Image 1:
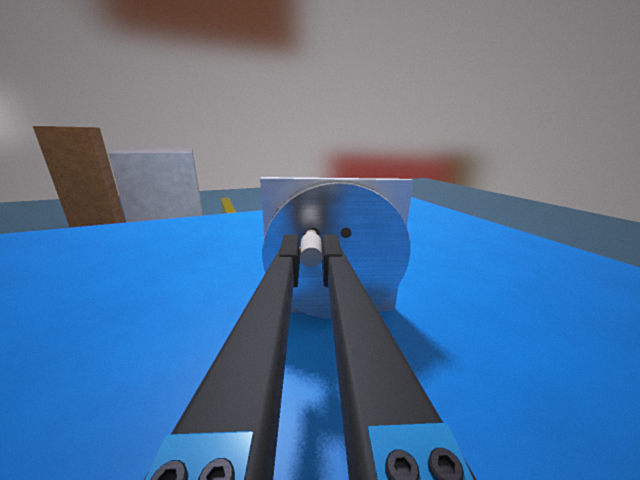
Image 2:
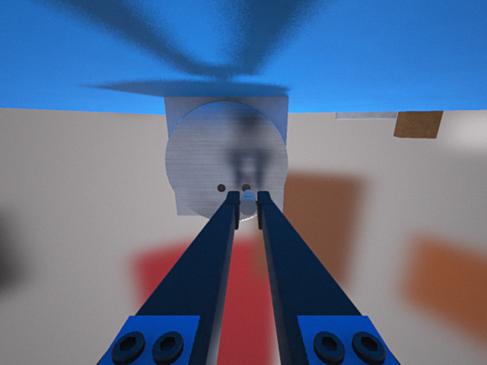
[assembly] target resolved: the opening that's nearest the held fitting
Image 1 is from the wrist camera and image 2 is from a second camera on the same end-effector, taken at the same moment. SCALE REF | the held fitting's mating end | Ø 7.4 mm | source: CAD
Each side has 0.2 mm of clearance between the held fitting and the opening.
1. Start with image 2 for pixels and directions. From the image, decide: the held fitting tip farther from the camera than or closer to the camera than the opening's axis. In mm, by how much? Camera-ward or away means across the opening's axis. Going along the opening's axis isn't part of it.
2 mm farther
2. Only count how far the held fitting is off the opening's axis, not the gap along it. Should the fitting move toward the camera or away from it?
toward
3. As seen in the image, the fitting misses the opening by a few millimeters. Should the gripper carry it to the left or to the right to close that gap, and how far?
To the left, 2 mm
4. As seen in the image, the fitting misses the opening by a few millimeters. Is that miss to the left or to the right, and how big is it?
To the right, 2 mm
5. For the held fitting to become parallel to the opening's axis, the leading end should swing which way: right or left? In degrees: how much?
0°
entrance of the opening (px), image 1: (314, 232)
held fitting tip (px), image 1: (311, 234)
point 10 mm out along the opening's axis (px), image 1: (314, 238)
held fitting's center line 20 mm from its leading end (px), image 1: (311, 247)
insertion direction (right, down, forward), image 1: [-0.06, -0.38, 0.92]
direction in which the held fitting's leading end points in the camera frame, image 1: [-0.05, -0.41, 0.91]
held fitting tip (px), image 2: (248, 193)
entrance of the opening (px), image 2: (246, 188)
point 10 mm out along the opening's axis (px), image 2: (245, 191)
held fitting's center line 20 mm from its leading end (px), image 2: (248, 201)
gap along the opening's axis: 9 mm
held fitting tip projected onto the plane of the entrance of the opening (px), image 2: (248, 190)
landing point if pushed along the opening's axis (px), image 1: (311, 230)
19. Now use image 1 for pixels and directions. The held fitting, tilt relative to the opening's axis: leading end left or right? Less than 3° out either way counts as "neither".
neither
